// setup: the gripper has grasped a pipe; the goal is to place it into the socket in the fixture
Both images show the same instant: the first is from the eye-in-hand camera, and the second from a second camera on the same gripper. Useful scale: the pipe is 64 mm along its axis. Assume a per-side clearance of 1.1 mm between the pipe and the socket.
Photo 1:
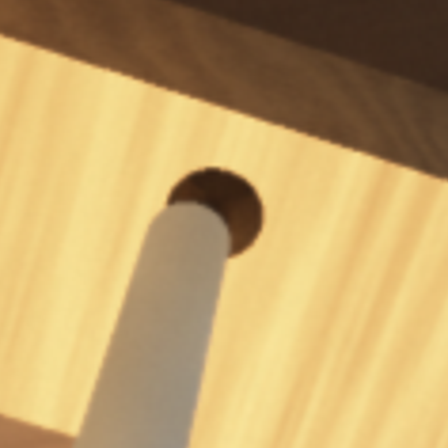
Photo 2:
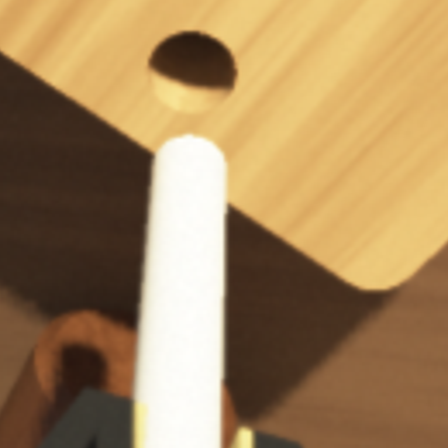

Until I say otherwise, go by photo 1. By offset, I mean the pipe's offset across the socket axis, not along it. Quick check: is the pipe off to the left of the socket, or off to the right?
It's off to the left.

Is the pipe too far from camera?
No
